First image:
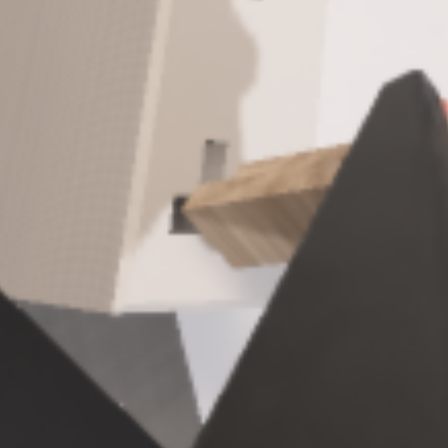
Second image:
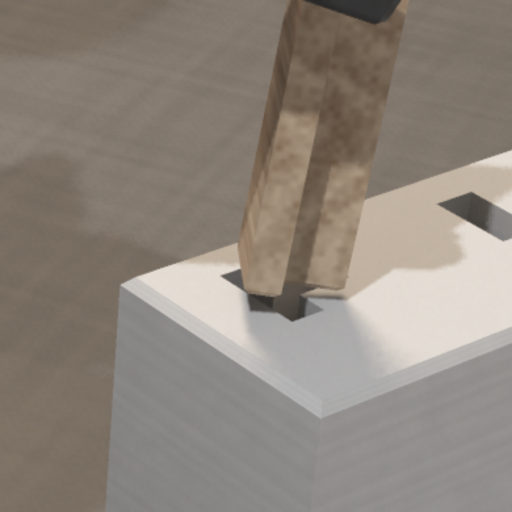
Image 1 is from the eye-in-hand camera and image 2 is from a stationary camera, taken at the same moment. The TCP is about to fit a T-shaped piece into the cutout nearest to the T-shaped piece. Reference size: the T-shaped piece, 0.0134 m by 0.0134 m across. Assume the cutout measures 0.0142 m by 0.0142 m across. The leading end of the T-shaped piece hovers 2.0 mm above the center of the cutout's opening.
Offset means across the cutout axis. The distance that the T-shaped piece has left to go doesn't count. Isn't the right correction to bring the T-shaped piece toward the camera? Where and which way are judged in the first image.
Yes
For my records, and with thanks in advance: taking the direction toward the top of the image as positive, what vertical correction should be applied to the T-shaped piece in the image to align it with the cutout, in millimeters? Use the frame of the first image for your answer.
+3 mm
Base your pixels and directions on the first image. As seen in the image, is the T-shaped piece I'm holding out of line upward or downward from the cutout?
downward
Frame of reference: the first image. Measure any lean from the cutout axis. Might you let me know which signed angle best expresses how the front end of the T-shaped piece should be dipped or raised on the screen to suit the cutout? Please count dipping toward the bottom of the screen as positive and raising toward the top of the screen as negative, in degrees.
-8°
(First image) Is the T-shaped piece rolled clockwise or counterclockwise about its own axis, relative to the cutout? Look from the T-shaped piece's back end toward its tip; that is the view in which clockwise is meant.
clockwise
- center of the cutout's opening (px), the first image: [211, 187]
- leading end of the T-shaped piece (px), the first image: [225, 205]
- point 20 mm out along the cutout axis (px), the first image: [304, 189]
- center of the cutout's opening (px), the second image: [296, 283]
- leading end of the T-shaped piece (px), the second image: [290, 280]
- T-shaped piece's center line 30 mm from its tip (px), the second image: [337, 61]
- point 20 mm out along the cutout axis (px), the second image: [311, 145]
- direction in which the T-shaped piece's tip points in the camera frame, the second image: [-0.17, 0.88, 0.44]
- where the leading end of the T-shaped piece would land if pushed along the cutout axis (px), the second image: [289, 294]
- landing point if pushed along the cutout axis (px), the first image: [216, 205]
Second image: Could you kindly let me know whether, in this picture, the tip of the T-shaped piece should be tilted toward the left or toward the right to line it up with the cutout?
The tip should be tilted toward the right.
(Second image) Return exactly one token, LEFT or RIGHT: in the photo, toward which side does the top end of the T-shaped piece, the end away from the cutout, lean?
RIGHT
